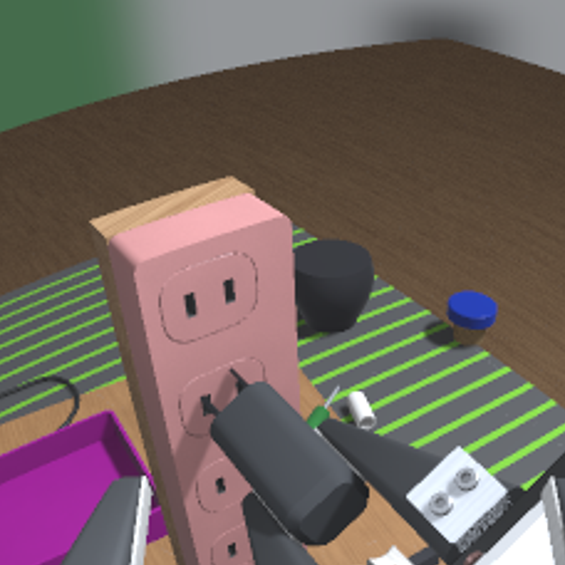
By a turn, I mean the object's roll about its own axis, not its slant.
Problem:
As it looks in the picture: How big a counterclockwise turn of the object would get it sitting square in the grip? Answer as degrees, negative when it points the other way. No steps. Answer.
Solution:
1
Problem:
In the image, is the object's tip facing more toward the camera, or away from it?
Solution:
Away
